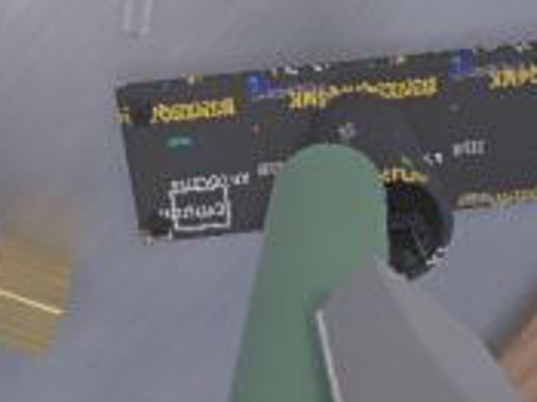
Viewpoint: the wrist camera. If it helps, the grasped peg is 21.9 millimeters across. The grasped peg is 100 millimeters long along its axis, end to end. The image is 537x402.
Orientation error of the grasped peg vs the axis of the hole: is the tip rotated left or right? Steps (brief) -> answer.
Tip at (328, 198)
50 mm back along its center line: (318, 320)
If it were straight, that would be at (365, 323)
The difference has a component of 43.3 px left
At about 6.62 px/mm, that's 43.3 / 6.62 = 6.5 mm
Its tail end leans asin(6.5 / 50) = 7° that way, so its tip points right
So: right

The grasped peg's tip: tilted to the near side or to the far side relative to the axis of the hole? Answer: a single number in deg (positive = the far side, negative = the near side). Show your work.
Tip at (328, 198)
50 mm back along its center line: (318, 320)
If it were straight, that would be at (365, 323)
The difference has a component of 16.5 px to the near side
At about 5.76 px/mm, that's 16.5 / 5.76 = 2.9 mm
Its tail end leans asin(2.9 / 50) = 3° that way, so its tip points to the far side
So: 3

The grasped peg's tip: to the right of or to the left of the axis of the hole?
left

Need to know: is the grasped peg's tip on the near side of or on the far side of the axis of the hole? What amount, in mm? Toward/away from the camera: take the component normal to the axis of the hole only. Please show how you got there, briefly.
Tip at (328, 198), hole at (392, 230)
Gap along the axis ≈ 14.1 mm
Pushed straight in, it lands at (320, 172)
Its miss has a component of 78.9 px to the near side
Scale that way ≈ 4.42 px/mm
Offset = 78.9 / 4.42 = 17.9 mm
So: 17.9 mm to the near side

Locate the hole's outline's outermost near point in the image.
(376, 183)

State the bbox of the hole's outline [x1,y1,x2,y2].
[339, 180, 443, 277]

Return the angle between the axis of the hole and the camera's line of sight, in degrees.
26

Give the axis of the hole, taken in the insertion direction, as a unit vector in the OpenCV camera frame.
[-0.10, -0.52, 0.85]

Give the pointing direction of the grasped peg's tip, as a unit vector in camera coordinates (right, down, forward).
[0.05, -0.51, 0.86]

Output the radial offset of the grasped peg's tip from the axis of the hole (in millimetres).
20.4
